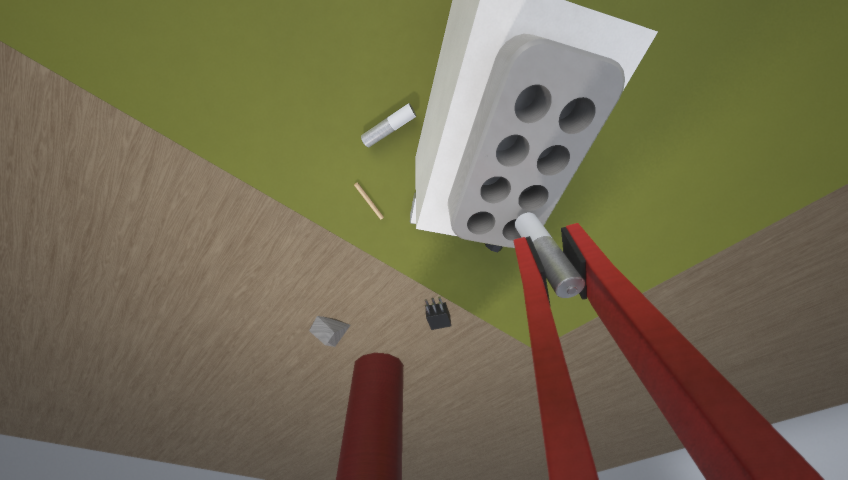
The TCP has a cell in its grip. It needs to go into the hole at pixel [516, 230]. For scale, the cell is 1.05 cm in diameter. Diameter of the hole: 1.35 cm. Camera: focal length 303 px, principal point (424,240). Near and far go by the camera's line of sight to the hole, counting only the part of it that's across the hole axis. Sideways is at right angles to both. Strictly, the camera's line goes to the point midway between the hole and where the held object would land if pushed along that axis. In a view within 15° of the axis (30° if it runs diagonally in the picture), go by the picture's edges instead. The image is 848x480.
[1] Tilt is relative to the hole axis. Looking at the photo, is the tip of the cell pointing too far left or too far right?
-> It's pointing too far left.
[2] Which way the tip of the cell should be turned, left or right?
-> It should be turned to the right.
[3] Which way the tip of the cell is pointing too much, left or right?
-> It points too much to the left.
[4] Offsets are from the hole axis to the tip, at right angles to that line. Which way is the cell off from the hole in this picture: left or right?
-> right
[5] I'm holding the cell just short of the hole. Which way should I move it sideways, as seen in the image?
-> Left.
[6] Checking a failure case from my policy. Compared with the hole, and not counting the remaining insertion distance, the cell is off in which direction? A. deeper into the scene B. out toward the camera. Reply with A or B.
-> B
